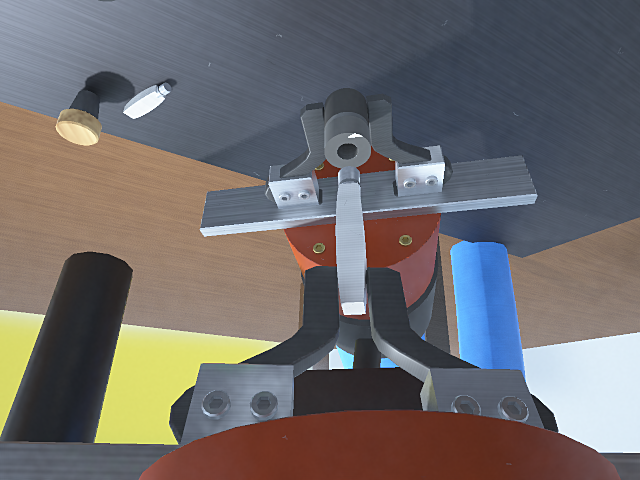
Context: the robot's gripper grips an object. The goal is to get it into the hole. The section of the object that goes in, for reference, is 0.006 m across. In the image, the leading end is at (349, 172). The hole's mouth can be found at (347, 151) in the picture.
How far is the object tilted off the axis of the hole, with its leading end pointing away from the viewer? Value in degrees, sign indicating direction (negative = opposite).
-5
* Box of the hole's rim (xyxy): [337, 143, 358, 159]
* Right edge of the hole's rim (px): (358, 151)
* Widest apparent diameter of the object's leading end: 21 px
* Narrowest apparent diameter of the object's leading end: 14 px
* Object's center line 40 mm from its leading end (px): (353, 302)
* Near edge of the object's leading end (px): (348, 165)
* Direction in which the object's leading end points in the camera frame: [0.01, -0.85, 0.53]
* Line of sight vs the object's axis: 49 degrees
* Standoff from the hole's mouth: 9.1 mm
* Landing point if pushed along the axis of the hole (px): (348, 151)
